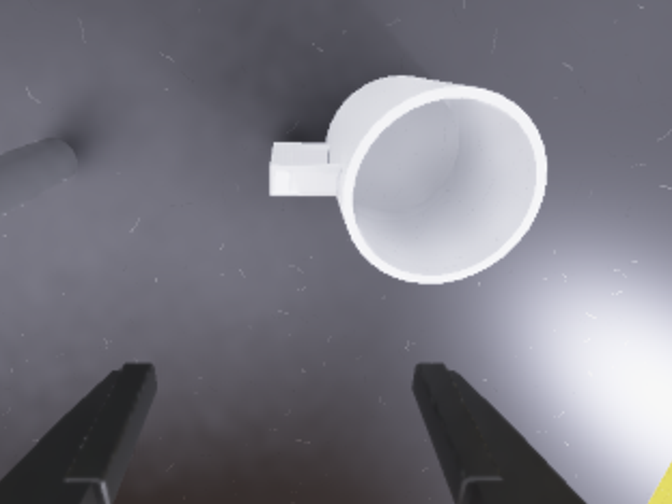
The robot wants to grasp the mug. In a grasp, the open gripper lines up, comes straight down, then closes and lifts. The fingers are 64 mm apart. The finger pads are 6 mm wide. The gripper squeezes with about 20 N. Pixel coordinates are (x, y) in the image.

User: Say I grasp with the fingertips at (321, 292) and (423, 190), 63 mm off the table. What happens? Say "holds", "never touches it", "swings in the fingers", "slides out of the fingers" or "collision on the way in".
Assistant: holds
